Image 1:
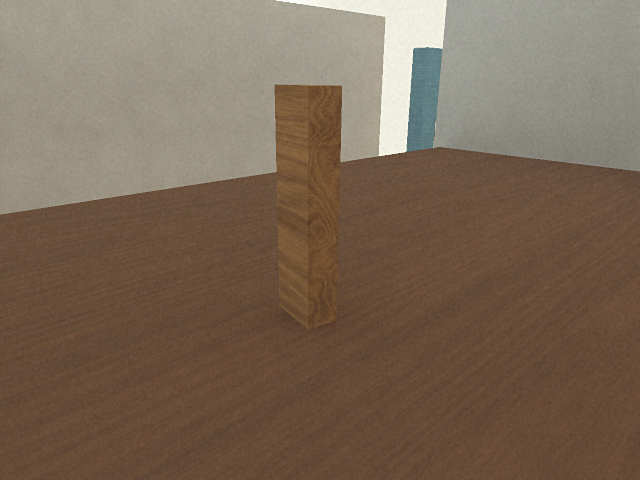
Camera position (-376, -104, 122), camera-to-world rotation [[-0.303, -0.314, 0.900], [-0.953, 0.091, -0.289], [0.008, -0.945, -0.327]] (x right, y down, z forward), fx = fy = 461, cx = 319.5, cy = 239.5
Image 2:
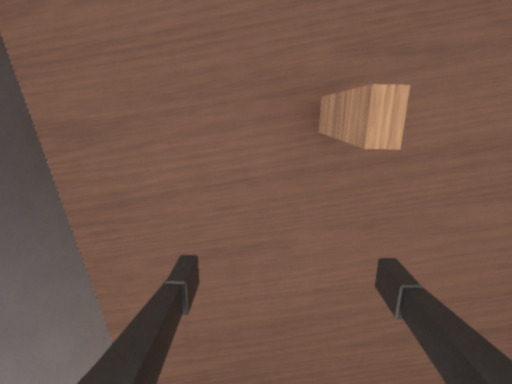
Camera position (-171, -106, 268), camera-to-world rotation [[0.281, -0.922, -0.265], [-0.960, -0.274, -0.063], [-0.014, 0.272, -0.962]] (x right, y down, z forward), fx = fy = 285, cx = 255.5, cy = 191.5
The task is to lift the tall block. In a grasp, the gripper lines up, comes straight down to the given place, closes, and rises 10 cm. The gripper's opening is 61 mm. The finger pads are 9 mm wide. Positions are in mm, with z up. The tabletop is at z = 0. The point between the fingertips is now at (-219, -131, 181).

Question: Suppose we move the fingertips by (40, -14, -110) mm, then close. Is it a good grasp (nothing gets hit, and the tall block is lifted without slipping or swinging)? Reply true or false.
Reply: false

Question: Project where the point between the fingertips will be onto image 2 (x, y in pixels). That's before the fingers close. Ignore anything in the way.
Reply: (309, 139)

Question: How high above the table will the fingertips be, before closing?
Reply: 71 mm

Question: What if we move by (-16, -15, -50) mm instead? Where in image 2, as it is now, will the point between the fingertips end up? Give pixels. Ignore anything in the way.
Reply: (295, 253)

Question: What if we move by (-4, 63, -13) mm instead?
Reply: (123, 218)

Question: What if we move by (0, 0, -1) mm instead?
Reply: (287, 269)

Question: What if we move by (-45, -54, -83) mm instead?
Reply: (330, 280)
